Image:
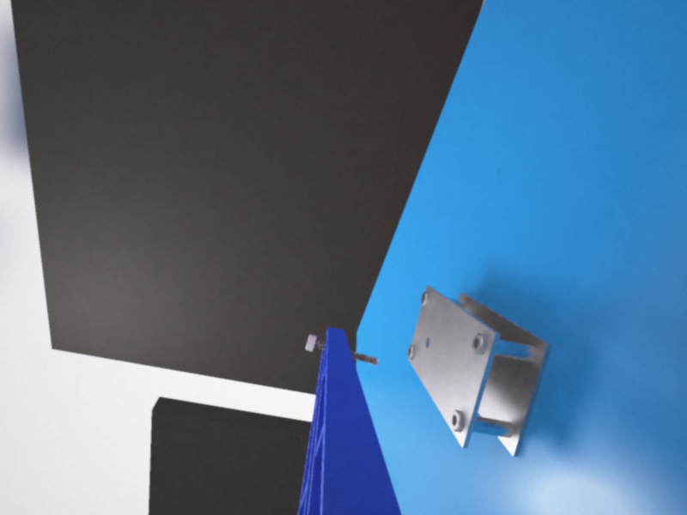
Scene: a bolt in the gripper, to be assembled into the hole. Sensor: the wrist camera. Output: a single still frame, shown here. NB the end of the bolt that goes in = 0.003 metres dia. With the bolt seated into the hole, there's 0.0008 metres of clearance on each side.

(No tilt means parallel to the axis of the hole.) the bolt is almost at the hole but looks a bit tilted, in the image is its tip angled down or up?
its tip is angled down.
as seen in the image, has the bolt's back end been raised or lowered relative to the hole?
it's been raised.
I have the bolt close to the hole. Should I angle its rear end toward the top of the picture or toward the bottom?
Bottom
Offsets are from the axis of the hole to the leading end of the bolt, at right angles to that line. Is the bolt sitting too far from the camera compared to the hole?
No
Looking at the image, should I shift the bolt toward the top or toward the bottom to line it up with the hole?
Shift it toward the top of the image.
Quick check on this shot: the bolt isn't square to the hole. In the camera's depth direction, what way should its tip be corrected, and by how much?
Away from the camera, 6°
